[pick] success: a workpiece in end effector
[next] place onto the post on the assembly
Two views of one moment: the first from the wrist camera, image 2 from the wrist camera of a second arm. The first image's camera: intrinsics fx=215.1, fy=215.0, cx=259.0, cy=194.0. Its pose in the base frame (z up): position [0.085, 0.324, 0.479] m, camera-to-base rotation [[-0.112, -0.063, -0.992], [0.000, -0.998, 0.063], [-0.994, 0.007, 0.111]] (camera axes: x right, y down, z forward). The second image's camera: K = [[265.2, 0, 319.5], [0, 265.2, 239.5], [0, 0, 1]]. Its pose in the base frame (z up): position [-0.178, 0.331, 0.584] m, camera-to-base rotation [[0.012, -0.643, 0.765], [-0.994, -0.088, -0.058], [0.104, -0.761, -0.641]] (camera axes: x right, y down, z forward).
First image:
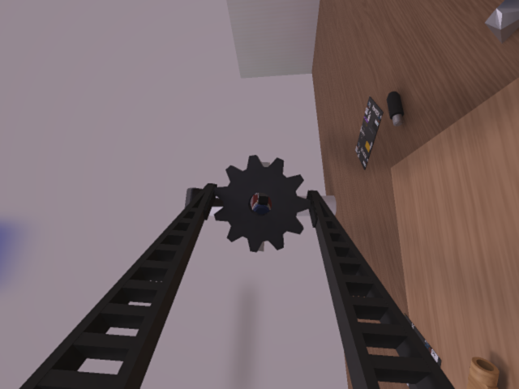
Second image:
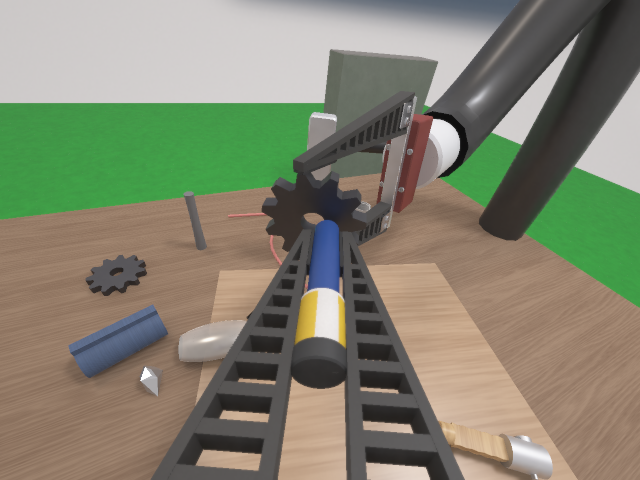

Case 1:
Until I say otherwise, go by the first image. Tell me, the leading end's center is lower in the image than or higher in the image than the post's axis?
higher
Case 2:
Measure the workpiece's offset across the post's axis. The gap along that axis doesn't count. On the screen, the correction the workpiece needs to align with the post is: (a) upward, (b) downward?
(b) downward
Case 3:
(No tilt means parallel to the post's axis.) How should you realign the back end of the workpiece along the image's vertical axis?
Tilt it up
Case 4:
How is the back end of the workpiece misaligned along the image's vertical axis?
Tilted down
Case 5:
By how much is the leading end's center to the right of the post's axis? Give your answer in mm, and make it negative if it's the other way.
0.1
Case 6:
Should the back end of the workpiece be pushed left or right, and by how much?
Right, 7°
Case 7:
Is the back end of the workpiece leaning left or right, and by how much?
Left, 7°
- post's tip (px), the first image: (261, 215)
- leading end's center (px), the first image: (261, 202)
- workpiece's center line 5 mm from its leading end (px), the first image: (260, 203)
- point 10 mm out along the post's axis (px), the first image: (261, 216)
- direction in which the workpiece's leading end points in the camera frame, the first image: [0.13, -0.07, 0.99]
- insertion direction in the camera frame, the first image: [0.01, 0.01, 1.00]
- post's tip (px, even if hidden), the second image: (327, 228)
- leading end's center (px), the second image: (312, 223)
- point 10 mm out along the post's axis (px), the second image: (327, 220)
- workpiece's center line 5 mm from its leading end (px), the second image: (314, 218)
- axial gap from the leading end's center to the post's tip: 4.5 mm
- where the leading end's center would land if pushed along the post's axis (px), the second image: (312, 227)
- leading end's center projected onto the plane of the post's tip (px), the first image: (261, 202)
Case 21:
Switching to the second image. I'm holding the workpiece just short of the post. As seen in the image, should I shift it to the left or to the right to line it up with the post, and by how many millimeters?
To the right, 8.4 mm
